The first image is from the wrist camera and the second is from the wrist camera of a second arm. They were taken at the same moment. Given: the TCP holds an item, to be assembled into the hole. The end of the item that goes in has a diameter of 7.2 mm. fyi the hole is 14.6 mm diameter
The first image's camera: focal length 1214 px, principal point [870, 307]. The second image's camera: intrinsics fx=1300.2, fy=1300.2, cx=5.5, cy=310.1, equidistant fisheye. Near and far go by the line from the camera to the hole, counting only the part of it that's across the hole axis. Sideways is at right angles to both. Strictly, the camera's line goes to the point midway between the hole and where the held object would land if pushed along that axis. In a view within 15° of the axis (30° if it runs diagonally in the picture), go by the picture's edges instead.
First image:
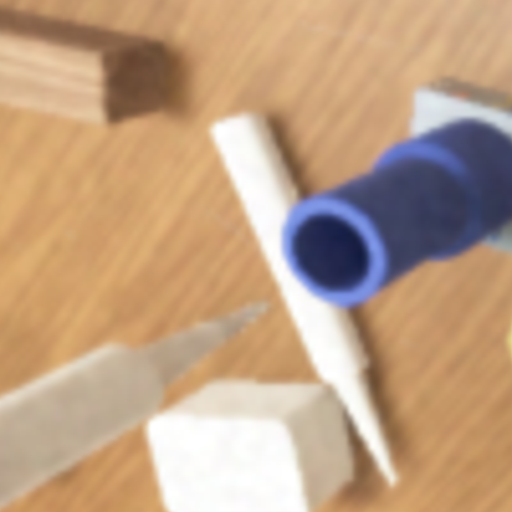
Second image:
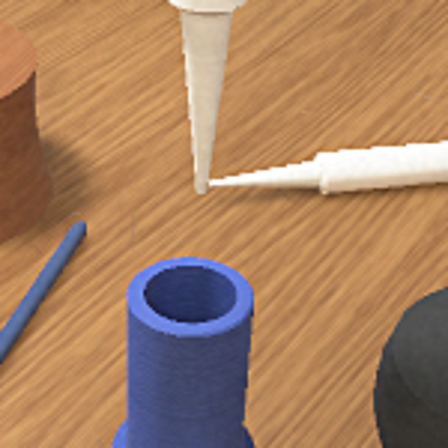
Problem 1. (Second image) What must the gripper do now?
It's lined up and straight, so guide it straight in.
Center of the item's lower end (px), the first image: [265, 304]
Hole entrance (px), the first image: [331, 253]
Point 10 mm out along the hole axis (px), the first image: [297, 271]
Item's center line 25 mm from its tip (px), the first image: [156, 365]
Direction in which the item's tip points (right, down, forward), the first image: [0.14, -0.34, 0.93]
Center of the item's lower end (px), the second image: [201, 191]
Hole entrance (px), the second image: [190, 293]
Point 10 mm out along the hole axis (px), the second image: [192, 240]
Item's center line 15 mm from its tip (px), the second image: [204, 100]
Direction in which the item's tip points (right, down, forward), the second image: [0.06, 0.78, 0.62]
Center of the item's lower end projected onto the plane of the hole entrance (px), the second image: [197, 301]
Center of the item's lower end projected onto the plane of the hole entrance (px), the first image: [336, 264]
